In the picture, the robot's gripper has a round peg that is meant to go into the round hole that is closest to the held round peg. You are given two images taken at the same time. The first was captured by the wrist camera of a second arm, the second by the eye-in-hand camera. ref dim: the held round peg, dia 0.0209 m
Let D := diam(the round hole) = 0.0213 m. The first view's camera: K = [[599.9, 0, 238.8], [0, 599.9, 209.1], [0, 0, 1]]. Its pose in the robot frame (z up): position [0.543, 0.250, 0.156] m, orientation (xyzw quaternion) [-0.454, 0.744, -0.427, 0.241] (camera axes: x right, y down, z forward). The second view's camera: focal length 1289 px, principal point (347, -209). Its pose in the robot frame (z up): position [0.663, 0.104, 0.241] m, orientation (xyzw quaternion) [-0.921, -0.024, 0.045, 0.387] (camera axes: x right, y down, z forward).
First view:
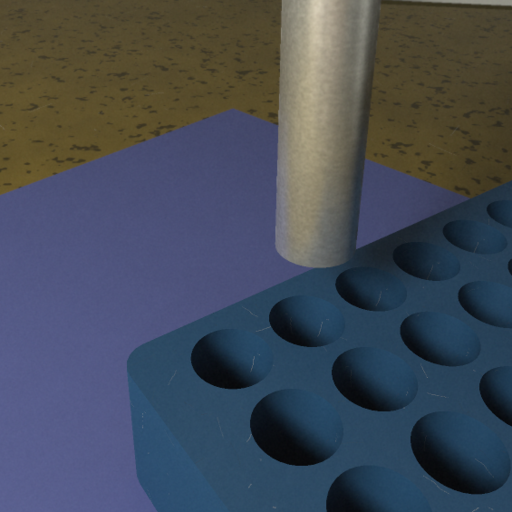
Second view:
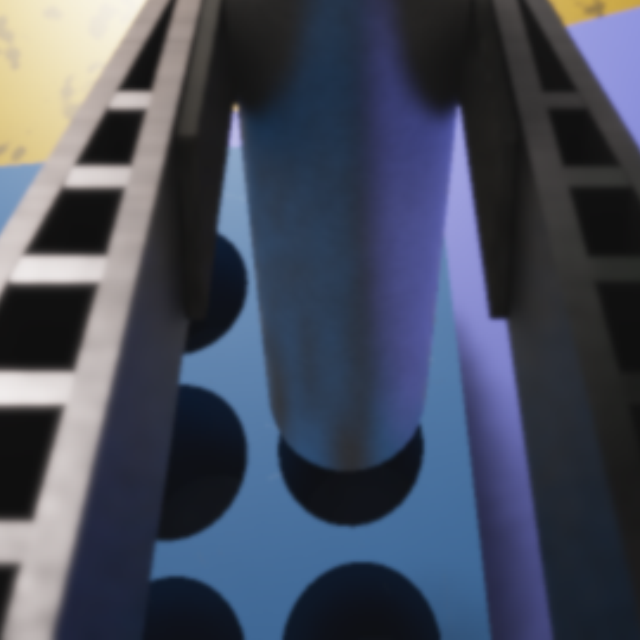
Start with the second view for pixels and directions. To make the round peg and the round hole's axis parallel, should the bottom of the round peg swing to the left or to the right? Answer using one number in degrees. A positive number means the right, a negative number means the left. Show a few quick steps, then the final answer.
Bottom at (347, 385)
50 mm back along its center line: (347, 196)
If it were straight, that would be at (316, 196)
The difference has a component of 30.4 px to the right
At about 9.61 px/mm, that's 30.4 / 9.61 = 3.2 mm
Its tail end leans asin(3.2 / 50) = 4° that way, so its bottom points to the left
So: +4

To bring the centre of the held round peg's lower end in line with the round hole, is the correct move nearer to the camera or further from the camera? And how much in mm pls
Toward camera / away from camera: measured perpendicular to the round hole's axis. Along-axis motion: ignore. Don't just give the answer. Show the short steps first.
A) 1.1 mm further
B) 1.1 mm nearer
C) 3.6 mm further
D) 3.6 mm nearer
The second view: bottom at (347, 385), round hole at (350, 445)
The first view: bottom at (315, 245), round hole at (306, 319)
Let g be the gap along the axis, d the offset away from the second view's camera, and s the offset to the right in the second view
s ≈ 0.9 mm
In the second view it looks 7.0 mm out along the axis: 0.33 g + 0.94 d - 0.01 s = 7.0
In the first view it looks 19.2 mm out along the axis: 0.75 g - 0.52 d + 0.4 s = 19.2
Solving: g = 24.4 mm, d = -1.1 mm
So: A

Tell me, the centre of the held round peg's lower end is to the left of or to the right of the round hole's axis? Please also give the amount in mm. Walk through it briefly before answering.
Bottom at (347, 385), round hole at (350, 445)
Gap along the axis ≈ 24.3 mm
Pushed straight in, it lands at (358, 451)
Its miss has a component of 6.3 px to the right
Scale that way ≈ 6.94 px/mm
Offset = 6.3 / 6.94 = 0.9 mm
So: 0.9 mm right

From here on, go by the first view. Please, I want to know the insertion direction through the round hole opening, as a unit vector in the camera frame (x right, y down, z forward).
[-0.03, 0.85, 0.52]

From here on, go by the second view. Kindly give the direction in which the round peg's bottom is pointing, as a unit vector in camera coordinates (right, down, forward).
[0.00, 0.72, 0.70]

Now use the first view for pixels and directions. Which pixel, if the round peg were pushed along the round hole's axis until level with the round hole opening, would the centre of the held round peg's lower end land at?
(306, 316)
